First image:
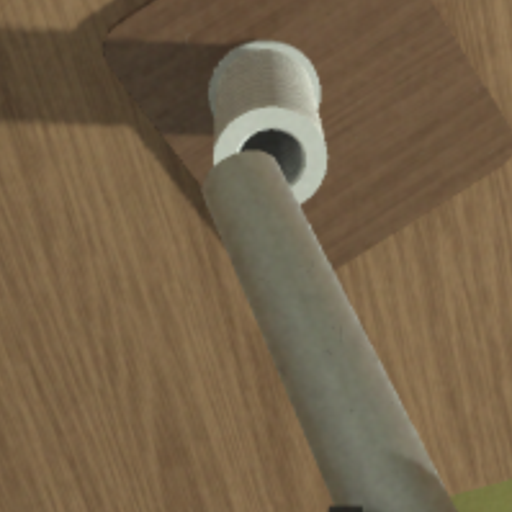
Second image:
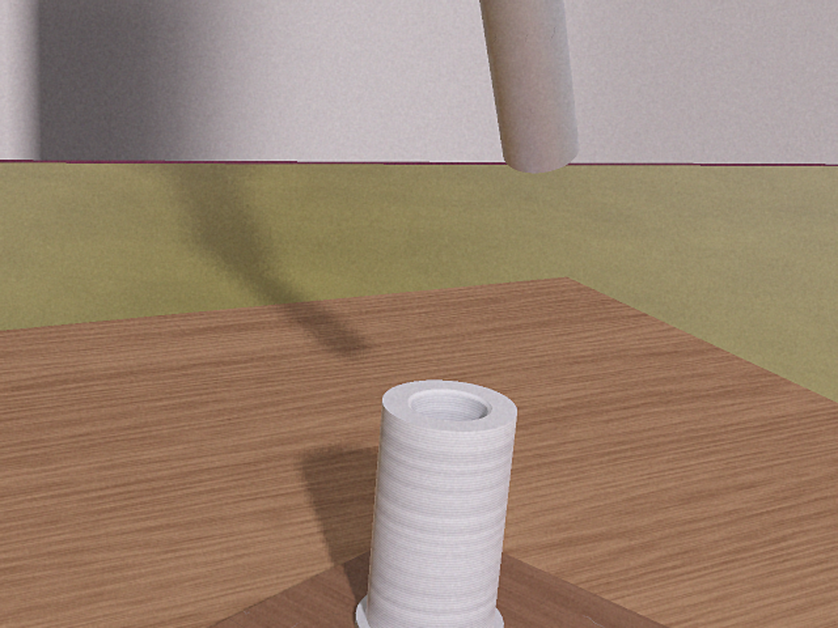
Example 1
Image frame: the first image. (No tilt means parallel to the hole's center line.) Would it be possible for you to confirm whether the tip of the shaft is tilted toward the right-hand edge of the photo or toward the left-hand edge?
It is tilted toward the left-hand edge.
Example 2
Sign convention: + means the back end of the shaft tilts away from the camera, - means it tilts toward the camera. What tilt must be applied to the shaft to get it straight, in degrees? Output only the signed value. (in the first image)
-22
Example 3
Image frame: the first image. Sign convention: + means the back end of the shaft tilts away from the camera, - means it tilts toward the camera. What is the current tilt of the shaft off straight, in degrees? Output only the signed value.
+22
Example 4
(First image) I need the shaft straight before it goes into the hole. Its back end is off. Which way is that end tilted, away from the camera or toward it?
Away from the camera.
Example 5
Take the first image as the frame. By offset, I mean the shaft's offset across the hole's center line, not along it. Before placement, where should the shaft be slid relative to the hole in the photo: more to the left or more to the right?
It should be slid more to the right.
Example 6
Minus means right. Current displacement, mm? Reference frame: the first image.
6 mm
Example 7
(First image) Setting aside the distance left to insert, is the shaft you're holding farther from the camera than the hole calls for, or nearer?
Nearer
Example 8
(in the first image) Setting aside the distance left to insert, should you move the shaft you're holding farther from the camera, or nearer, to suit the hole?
Farther
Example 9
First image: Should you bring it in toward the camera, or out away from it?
Out away from it
